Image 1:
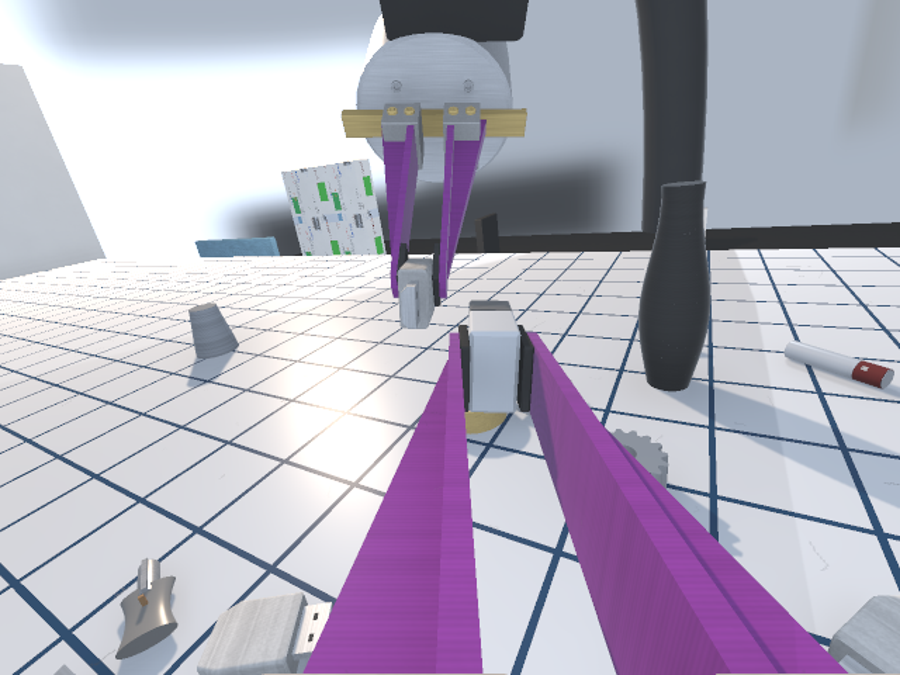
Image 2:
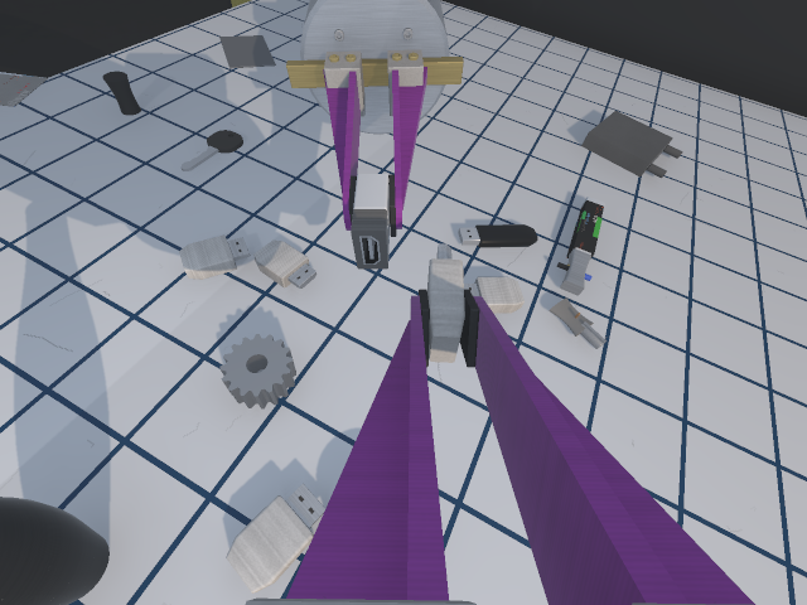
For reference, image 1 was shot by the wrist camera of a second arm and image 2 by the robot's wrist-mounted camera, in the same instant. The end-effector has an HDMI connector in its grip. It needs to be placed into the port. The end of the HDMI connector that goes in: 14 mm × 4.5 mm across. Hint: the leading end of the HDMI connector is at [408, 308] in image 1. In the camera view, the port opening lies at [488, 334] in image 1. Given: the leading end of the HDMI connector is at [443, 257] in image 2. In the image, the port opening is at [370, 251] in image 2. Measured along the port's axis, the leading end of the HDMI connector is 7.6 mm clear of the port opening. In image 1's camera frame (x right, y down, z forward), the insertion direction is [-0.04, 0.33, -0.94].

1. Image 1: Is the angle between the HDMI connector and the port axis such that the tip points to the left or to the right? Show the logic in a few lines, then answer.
Tip at [408, 308]
30 mm back along its center line: [422, 284]
If it were straight, that would be at [418, 287]
The difference has a component of 2.9 px to the right
At about 2.6 px/mm, that's 2.9 / 2.6 = 1.1 mm
Its tail end leans asin(1.1 / 30) = 2° that way, so its tip points to the left
Final answer: left
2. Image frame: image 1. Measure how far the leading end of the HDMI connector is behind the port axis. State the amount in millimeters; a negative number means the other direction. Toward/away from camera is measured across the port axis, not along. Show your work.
Image 1: tip at [408, 308], port at [488, 334]
Image 2: tip at [443, 257], port at [370, 251]
Let g be the gap along the axis, d the offset away from image 1's camera, and s the offset to the right in image 1
s ≈ -25.8 mm
In image 1 it looks 11.7 mm out along the axis: 0.33 g - 0.9 d - 0.29 s = 11.7
In image 2 it looks 0.2 mm out along the axis: 0.77 g + 0.61 d + 0.17 s = 0.2
Solving: g = 7.5 mm, d = -1.9 mm
Final answer: -1.9
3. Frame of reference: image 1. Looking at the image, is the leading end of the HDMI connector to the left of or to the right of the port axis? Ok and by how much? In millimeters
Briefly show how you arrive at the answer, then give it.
Tip at [408, 308], port at [488, 334]
Gap along the axis ≈ 7.6 mm
Pushed straight in, it lands at [405, 315]
Its miss has a component of 85.2 px to the left
Scale that way ≈ 3.3 px/mm
Offset = 85.2 / 3.3 = 25.8 mm
Final answer: left, 25.8 mm
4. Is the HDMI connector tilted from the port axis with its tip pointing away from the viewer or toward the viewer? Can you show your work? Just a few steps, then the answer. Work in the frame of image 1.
Tip at [408, 308]
30 mm back along its center line: [422, 284]
If it were straight, that would be at [418, 287]
The difference has a component of 3.7 px toward the viewer
At about 2.55 px/mm, that's 3.7 / 2.55 = 1.5 mm
Its tail end leans asin(1.5 / 30) = 3° that way, so its tip points away from the viewer
Final answer: away
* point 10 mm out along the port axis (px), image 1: [486, 324]
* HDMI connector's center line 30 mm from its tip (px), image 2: [444, 336]
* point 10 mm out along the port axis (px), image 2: [369, 273]
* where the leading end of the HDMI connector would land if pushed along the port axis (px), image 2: [442, 240]
